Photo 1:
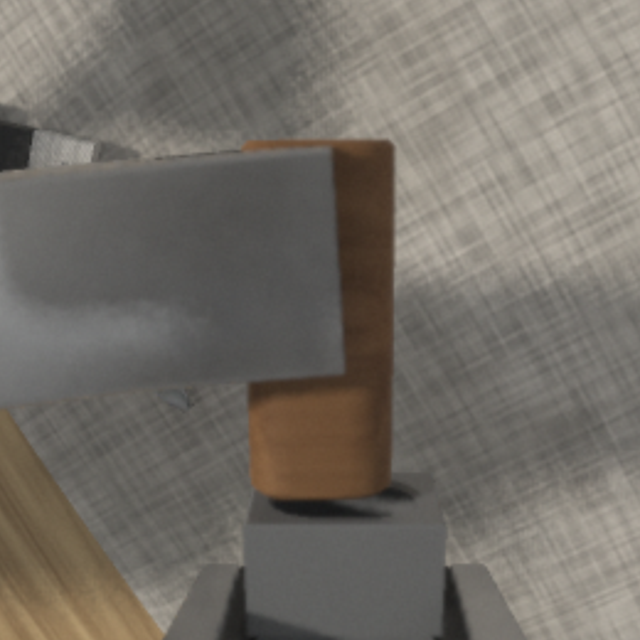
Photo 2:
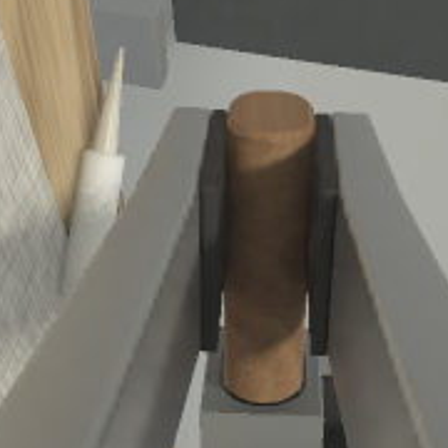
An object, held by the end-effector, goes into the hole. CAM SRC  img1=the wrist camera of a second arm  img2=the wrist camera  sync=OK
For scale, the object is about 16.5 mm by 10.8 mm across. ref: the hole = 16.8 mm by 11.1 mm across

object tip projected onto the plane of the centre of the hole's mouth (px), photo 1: (321, 497)
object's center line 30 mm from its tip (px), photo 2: (269, 180)
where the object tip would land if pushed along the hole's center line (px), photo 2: (262, 379)
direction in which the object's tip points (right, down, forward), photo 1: [0.00, 0.94, 0.35]

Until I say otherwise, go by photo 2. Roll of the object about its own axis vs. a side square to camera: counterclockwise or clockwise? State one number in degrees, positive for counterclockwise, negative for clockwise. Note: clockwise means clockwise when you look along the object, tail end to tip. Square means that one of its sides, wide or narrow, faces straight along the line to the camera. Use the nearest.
0
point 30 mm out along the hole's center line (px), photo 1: (344, 240)
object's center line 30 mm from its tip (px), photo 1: (318, 226)

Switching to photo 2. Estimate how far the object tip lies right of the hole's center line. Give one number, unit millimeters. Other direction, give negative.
0.0
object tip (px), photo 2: (263, 370)

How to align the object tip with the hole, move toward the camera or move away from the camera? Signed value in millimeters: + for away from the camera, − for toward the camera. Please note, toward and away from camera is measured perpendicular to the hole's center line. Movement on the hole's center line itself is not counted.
2.8

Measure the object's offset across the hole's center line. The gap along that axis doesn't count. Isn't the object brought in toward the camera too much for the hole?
Yes
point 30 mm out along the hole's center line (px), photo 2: (268, 181)
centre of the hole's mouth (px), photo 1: (344, 497)
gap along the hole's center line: 1.5 mm
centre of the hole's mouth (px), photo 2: (263, 368)
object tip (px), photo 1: (321, 485)
